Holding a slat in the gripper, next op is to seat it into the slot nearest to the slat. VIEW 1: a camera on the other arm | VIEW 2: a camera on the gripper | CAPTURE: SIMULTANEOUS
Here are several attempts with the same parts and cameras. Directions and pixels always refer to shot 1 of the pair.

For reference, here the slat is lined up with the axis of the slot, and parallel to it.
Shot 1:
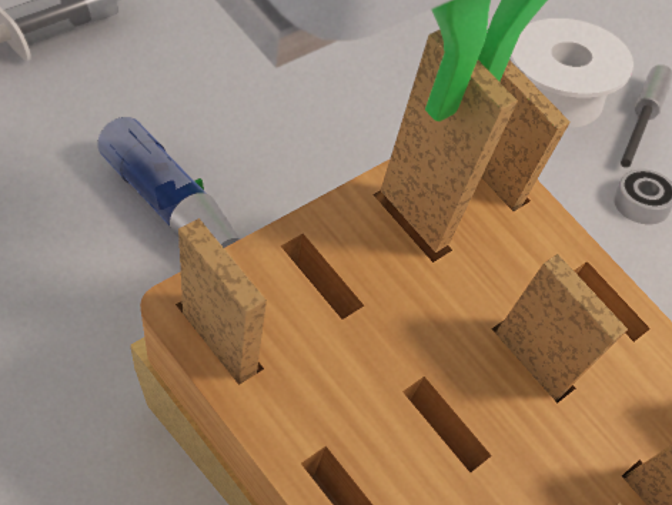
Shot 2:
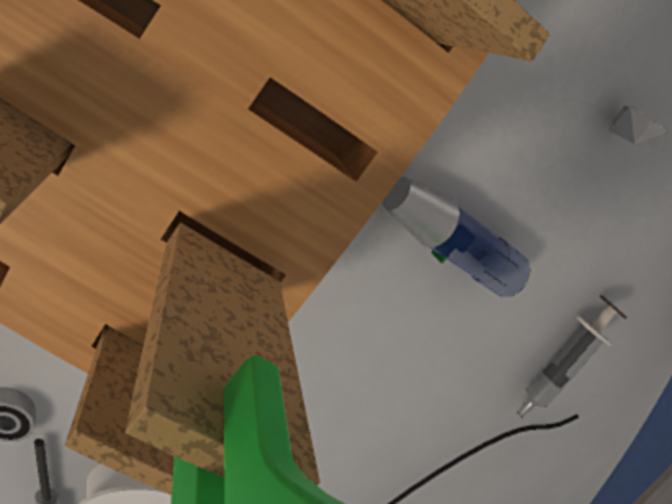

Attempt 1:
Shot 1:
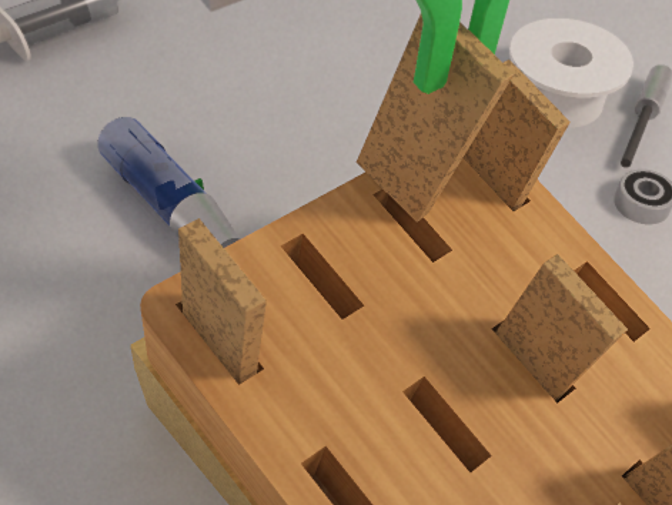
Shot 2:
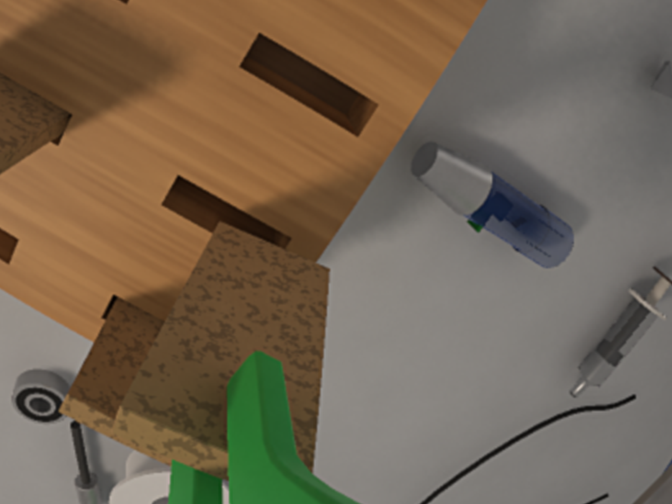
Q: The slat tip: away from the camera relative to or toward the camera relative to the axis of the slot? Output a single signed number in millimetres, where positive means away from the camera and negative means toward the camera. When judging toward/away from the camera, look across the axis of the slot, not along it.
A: 6
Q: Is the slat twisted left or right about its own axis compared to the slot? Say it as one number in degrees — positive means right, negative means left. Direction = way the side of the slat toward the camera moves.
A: 8.1
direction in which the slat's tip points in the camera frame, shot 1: [-0.32, 0.38, 0.87]

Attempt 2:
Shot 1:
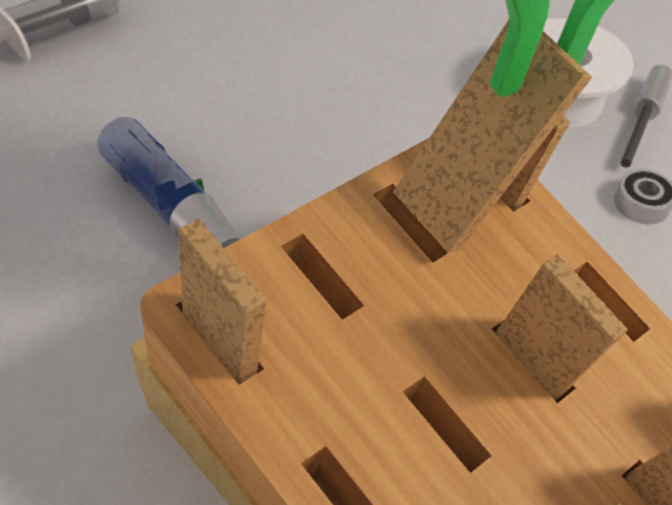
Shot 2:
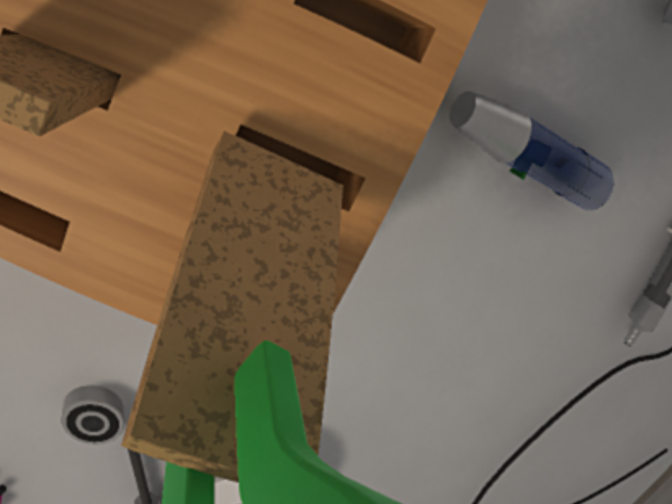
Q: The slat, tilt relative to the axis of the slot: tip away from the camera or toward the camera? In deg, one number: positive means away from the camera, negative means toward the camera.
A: -26.6
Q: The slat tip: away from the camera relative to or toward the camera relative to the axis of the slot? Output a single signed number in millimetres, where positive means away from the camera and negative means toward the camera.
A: -2
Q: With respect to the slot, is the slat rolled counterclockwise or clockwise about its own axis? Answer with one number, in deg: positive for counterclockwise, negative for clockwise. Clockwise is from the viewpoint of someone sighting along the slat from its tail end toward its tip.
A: -3.7
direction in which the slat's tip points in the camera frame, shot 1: [-0.52, 0.64, 0.56]

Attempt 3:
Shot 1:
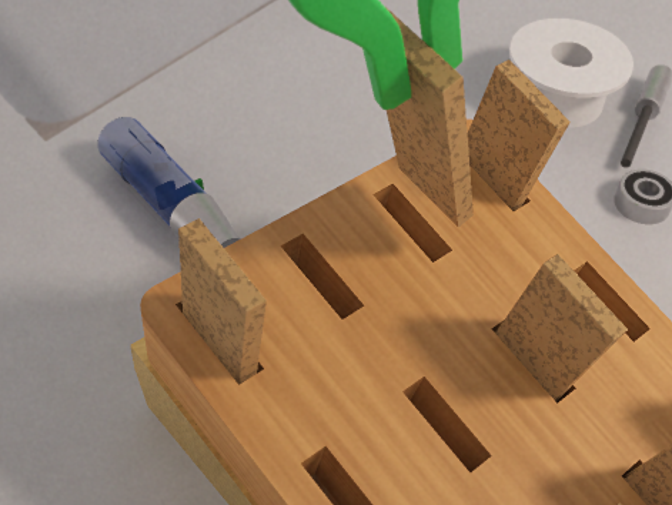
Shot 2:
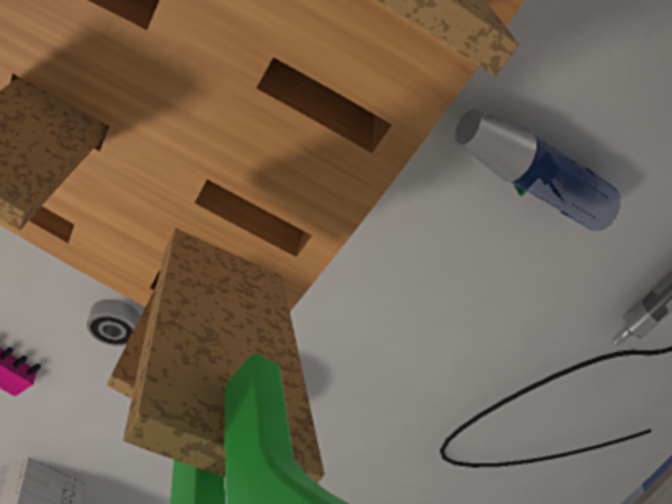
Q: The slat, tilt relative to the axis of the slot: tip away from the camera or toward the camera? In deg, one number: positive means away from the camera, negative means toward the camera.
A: 13.5
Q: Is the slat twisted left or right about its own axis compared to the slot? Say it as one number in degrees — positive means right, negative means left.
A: -0.1
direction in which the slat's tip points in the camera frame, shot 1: [0.12, 0.30, 0.95]
